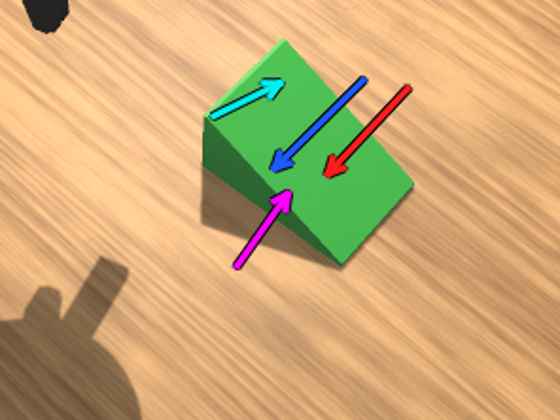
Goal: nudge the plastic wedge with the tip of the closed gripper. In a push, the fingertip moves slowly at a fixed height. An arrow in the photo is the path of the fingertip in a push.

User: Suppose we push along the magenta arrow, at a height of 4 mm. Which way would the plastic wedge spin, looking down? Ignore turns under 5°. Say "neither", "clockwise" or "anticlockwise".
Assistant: anticlockwise
